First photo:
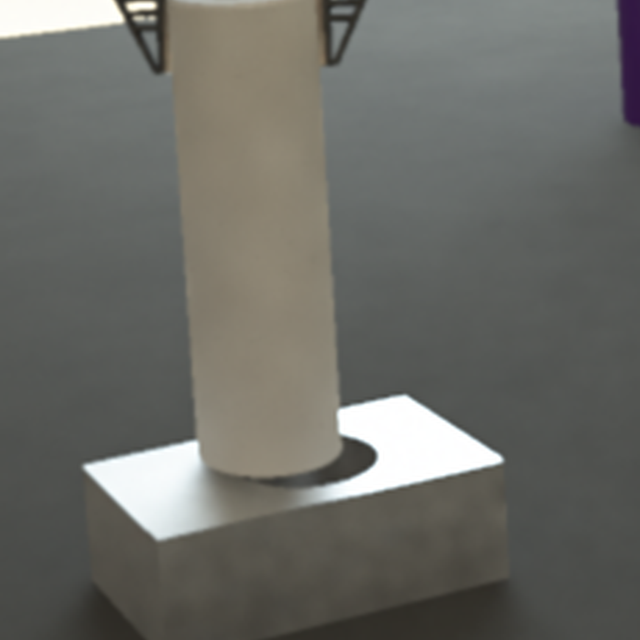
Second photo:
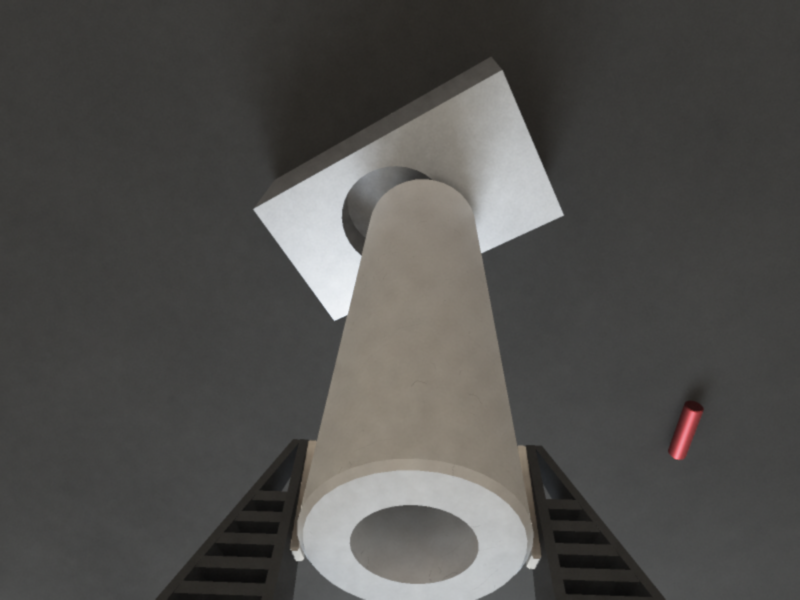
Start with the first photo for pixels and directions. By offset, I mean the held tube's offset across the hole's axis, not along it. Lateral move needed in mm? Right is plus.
8.2 mm

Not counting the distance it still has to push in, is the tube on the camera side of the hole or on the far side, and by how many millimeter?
On the far side, 3.8 mm.

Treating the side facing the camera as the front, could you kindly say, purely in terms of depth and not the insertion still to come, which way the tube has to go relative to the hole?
Toward the front

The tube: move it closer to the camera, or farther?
Closer
